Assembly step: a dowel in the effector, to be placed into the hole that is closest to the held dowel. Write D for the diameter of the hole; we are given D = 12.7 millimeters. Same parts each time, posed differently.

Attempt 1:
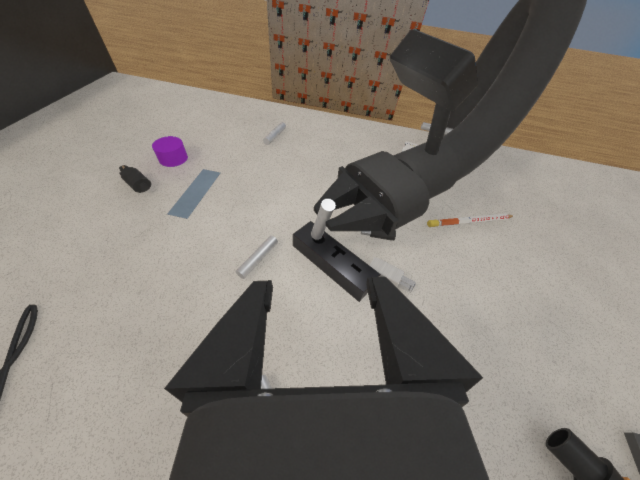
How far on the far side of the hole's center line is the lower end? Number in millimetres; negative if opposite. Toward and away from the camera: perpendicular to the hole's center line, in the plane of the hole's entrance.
-2.2

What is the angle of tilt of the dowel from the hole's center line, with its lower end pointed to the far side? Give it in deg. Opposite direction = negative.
10
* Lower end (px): x=316, y=234
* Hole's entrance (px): x=318, y=238

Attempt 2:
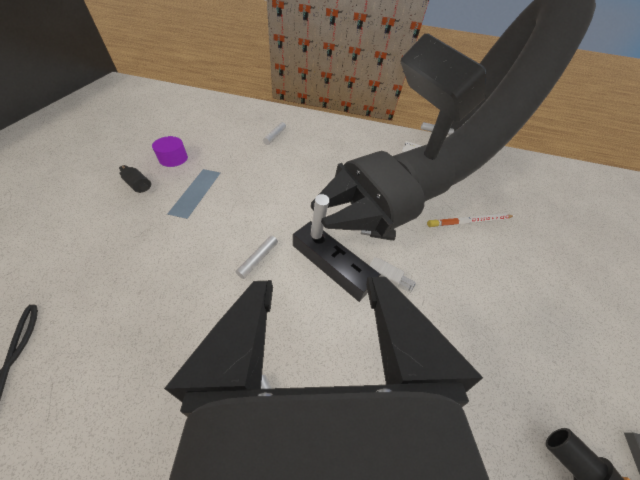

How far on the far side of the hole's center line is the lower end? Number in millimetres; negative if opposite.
-2.4

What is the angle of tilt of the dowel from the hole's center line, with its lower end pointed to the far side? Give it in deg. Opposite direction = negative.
6
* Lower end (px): x=316, y=233
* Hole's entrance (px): x=318, y=238

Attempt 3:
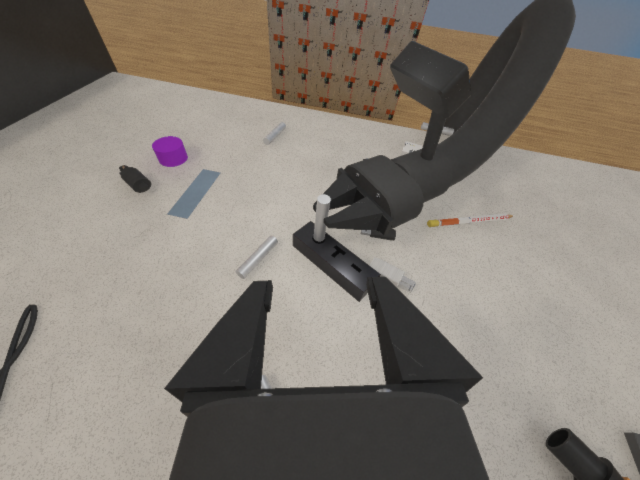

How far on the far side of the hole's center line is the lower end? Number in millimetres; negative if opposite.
0.0

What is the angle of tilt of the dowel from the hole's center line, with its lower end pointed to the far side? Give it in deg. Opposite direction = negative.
0
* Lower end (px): x=319, y=236
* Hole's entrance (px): x=318, y=238

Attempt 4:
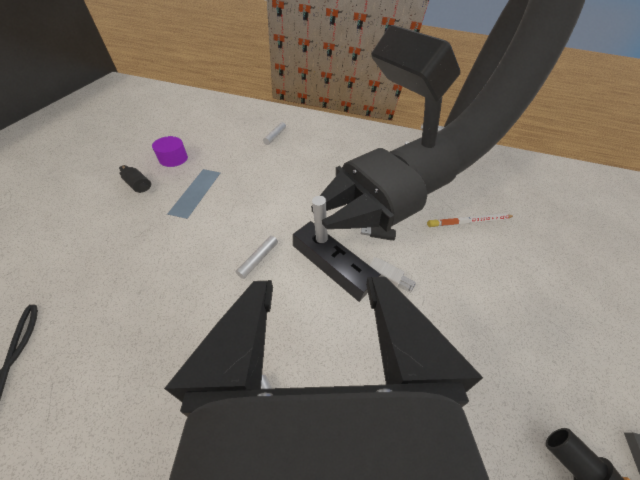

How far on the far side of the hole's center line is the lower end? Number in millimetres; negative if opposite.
-3.8

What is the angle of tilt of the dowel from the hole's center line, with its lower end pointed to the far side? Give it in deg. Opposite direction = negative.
1
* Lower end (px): x=321, y=238
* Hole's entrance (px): x=318, y=238

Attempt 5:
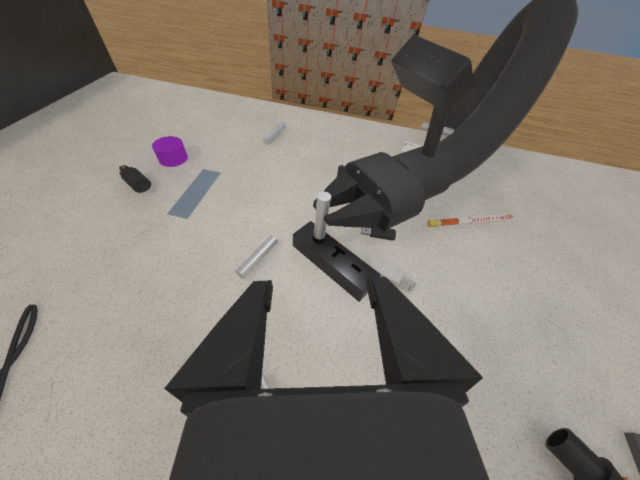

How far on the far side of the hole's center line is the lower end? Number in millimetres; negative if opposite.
0.0

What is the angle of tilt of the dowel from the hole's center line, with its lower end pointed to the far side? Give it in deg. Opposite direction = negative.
0
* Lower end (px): x=319, y=234
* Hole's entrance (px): x=318, y=238

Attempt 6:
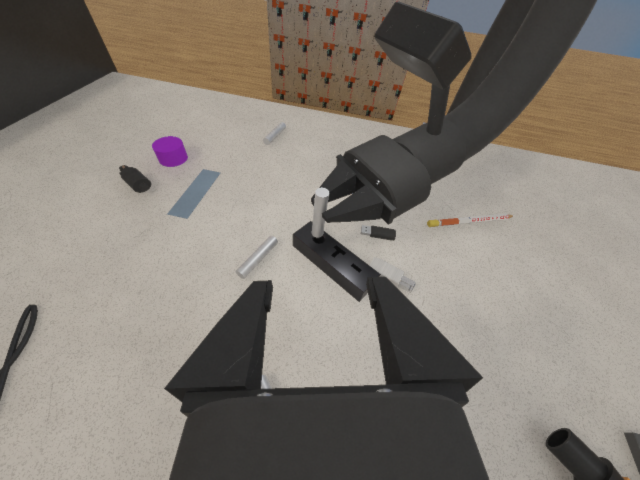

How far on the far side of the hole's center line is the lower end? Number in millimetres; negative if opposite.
-3.8

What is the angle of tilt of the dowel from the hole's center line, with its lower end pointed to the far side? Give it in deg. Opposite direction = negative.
0
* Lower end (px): x=317, y=232
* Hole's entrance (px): x=318, y=238

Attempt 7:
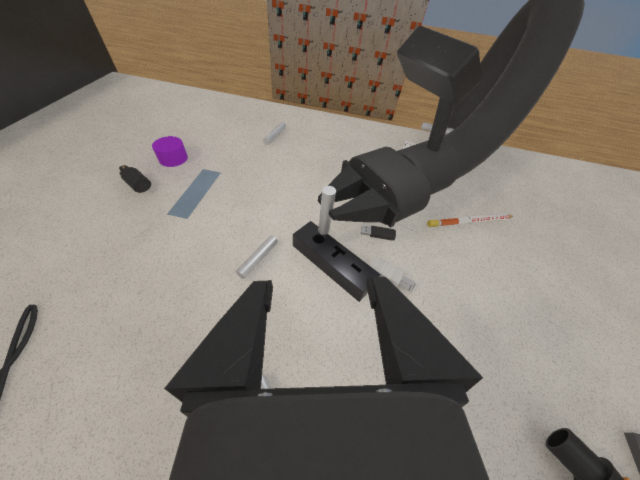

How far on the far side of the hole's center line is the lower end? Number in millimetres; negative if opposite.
3.3

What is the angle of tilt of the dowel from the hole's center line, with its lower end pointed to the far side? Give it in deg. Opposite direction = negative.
0
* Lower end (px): x=323, y=230
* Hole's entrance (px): x=318, y=238

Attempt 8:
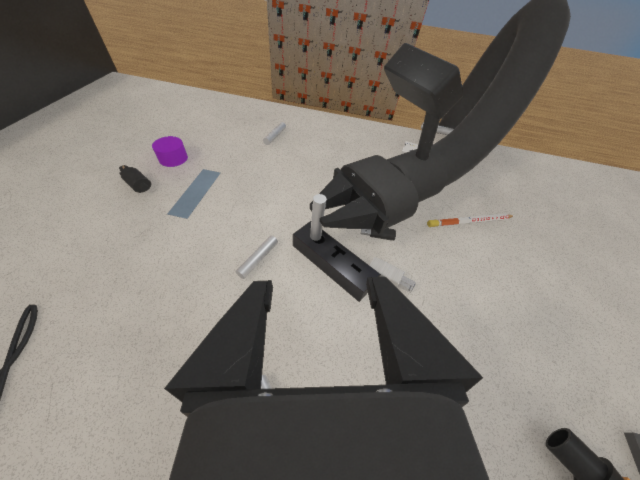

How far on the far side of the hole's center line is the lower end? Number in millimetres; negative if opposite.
2.6

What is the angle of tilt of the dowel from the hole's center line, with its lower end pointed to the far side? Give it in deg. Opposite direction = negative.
0
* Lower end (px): x=315, y=236
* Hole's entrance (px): x=318, y=238
